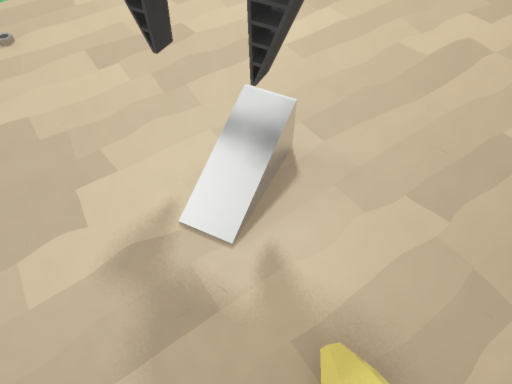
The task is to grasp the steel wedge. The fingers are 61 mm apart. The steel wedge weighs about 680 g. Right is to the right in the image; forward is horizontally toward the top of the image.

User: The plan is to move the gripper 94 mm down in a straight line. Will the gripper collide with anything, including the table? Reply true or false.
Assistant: true
